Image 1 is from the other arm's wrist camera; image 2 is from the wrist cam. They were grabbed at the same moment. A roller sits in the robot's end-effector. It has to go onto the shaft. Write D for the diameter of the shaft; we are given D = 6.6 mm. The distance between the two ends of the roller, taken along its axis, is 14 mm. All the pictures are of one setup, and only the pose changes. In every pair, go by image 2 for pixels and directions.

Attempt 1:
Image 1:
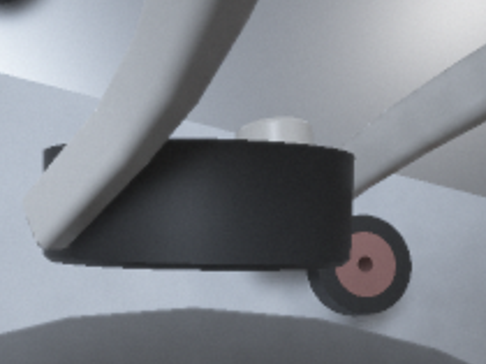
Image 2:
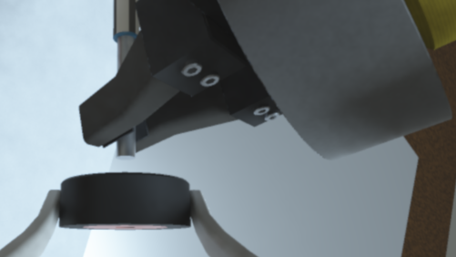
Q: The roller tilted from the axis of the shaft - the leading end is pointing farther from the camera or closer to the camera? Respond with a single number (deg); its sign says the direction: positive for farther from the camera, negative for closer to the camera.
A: 0

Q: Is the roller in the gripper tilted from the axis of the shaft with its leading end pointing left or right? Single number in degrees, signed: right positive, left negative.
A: 0
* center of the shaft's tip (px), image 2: (125, 157)
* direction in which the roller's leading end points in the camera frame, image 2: [0.00, -0.97, 0.24]

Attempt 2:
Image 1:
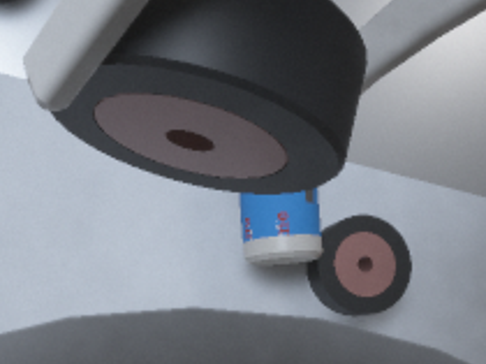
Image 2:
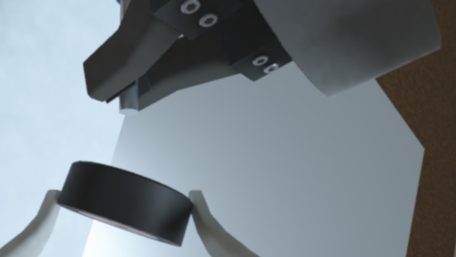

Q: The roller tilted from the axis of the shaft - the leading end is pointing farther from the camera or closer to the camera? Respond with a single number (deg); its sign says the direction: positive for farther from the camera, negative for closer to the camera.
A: 0

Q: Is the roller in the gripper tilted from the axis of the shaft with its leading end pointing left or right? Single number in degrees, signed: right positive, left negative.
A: 19
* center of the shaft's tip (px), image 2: (128, 112)
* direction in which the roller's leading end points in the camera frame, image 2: [0.32, -0.92, 0.24]

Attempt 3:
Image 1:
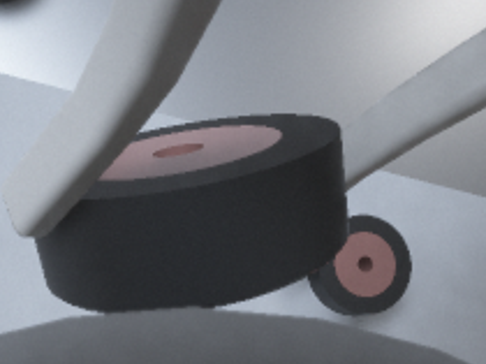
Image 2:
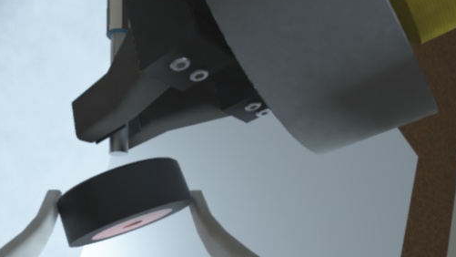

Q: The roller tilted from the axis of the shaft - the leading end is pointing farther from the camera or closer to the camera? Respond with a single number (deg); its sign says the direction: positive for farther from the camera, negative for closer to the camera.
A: 4

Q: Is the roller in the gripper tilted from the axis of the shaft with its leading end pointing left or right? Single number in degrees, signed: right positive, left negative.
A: -20
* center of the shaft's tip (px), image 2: (118, 154)
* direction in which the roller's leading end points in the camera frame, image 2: [-0.34, -0.90, 0.28]

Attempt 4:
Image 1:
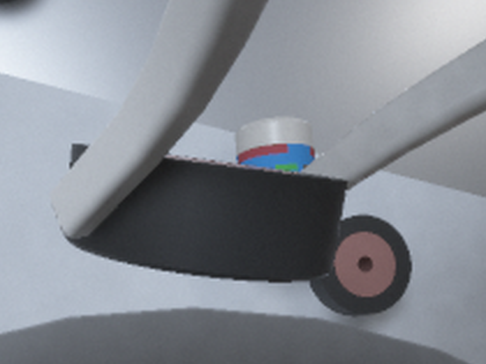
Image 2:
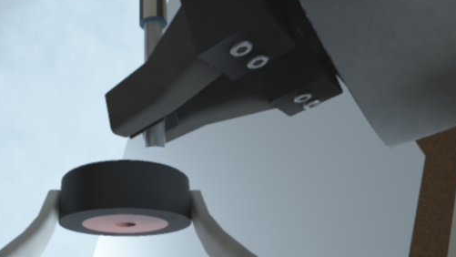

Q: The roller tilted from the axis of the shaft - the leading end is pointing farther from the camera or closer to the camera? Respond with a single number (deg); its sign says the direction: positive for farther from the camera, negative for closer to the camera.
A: 9

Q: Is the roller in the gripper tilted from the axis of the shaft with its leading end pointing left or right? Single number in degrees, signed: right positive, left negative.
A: 0
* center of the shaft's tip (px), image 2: (154, 149)
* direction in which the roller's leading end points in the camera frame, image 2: [-0.01, -0.92, 0.39]
